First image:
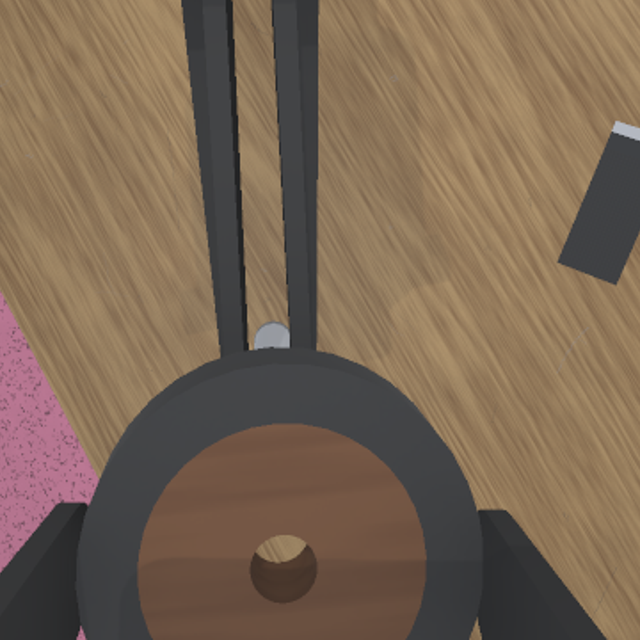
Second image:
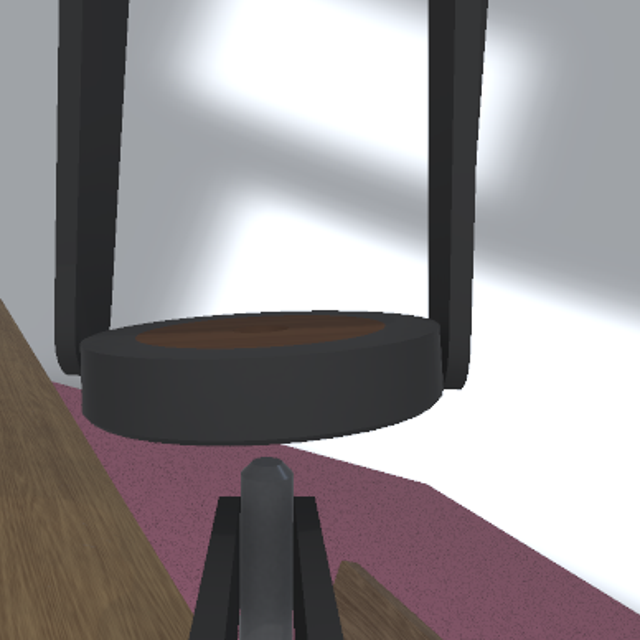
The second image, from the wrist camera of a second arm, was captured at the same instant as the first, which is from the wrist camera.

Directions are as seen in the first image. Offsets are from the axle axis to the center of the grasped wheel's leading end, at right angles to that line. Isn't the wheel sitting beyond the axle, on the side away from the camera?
Yes
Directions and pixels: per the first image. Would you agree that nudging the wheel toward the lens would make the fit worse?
No
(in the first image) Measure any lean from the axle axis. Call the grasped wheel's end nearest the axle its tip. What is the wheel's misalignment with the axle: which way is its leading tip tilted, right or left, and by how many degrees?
Left, 3 degrees
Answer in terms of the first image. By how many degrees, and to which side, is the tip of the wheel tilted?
3° to the left
